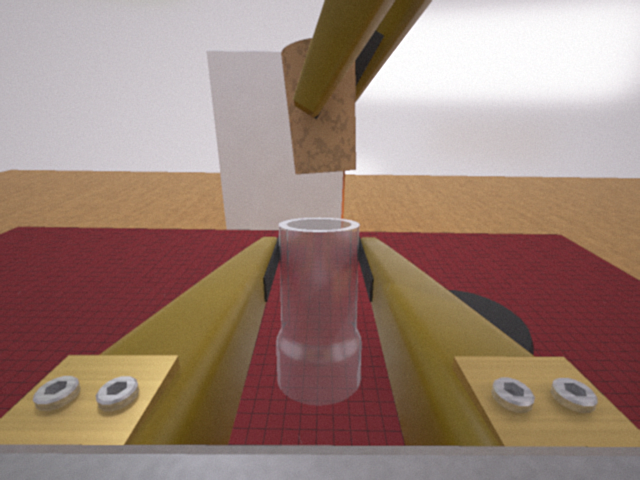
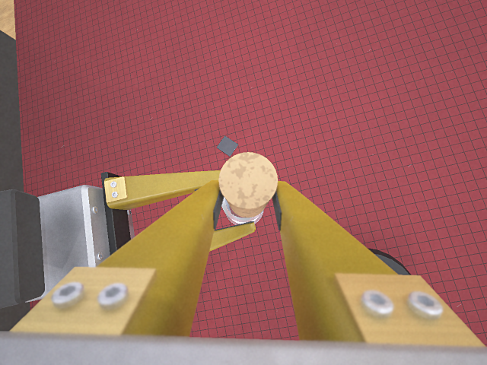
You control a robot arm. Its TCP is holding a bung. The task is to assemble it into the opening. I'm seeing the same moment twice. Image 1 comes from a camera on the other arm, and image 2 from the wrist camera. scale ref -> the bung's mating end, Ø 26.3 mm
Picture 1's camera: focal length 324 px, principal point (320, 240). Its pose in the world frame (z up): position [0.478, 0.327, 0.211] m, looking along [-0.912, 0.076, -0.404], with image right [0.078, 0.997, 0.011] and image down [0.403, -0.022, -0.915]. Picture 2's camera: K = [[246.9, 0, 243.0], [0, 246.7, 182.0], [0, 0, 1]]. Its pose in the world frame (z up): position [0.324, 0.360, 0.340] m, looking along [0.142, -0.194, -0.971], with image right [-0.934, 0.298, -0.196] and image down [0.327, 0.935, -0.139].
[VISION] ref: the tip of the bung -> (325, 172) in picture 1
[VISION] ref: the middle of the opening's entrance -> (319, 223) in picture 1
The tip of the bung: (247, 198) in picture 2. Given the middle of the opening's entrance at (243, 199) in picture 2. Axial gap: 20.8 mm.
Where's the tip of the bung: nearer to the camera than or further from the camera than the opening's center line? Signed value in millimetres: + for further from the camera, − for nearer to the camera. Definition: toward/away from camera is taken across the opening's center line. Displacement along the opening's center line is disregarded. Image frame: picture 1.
3

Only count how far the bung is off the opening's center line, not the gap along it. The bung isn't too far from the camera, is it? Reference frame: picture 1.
Yes, it is.

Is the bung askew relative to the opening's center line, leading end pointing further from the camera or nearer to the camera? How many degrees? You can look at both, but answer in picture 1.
Nearer, 1 degree

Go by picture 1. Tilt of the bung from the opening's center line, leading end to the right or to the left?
Right

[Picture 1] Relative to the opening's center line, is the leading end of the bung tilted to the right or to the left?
Right
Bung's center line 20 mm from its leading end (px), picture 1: (322, 120)
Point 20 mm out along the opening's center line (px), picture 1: (319, 174)
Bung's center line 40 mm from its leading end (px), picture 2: (248, 182)
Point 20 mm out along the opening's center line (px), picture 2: (243, 195)
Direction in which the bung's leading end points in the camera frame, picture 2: [0.01, 0.26, 0.96]
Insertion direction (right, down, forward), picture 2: [0.01, 0.19, 0.98]
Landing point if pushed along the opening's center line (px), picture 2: (247, 202)
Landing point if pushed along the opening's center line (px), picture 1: (325, 222)

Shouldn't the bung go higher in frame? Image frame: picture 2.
Yes
